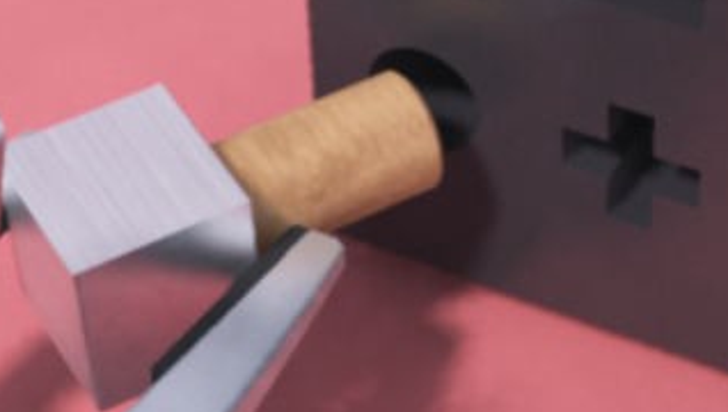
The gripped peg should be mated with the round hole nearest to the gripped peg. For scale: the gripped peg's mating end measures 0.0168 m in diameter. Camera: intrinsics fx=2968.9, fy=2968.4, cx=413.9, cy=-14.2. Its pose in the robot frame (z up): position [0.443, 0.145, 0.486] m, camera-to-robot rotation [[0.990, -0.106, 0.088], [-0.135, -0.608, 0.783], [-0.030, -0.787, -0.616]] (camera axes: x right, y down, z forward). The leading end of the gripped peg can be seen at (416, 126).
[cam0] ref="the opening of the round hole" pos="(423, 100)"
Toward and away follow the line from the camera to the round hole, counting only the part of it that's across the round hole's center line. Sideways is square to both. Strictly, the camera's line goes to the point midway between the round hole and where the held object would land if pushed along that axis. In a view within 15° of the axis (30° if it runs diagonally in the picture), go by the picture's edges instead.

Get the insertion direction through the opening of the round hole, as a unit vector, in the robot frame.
[0.59, 0.81, 0.00]

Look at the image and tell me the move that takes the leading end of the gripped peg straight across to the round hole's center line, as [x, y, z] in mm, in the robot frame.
[-2.0, 1.5, -1.5]

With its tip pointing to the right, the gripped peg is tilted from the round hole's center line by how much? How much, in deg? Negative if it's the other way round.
26

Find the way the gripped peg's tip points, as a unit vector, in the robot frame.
[0.93, 0.36, 0.04]

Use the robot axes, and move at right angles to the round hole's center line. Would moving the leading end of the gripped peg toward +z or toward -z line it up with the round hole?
-z

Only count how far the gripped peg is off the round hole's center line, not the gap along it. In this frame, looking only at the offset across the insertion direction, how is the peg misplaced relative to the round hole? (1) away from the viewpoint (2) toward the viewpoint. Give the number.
2

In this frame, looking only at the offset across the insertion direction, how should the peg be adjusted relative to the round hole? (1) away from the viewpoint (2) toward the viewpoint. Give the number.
1

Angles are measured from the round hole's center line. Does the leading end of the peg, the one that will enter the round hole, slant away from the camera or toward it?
toward

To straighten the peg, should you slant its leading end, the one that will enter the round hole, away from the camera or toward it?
away

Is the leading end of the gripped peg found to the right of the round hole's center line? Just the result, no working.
yes

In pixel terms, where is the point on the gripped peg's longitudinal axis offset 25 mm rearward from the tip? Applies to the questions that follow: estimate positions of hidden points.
(251, 196)

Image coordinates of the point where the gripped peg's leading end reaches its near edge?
(425, 103)

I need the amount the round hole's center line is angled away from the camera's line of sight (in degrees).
48

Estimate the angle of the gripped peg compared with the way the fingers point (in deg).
34

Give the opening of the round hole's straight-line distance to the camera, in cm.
40.8 cm

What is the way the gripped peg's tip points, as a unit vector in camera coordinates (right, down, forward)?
[0.87, -0.35, 0.34]

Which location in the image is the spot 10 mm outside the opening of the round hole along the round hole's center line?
(388, 143)

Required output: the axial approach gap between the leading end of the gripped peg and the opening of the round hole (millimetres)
6.8

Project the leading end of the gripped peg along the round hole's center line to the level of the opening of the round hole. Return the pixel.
(439, 97)

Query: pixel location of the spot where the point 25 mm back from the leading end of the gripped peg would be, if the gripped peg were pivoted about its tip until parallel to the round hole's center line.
(324, 240)
